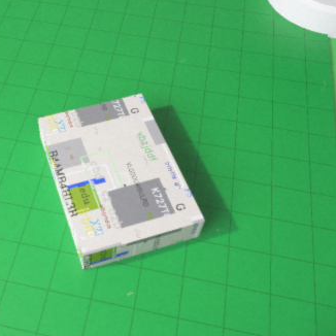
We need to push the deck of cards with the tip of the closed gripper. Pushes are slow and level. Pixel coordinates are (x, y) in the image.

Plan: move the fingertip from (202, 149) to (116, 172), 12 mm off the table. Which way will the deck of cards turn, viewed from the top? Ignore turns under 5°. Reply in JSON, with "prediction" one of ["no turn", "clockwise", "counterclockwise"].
{"prediction": "no turn"}
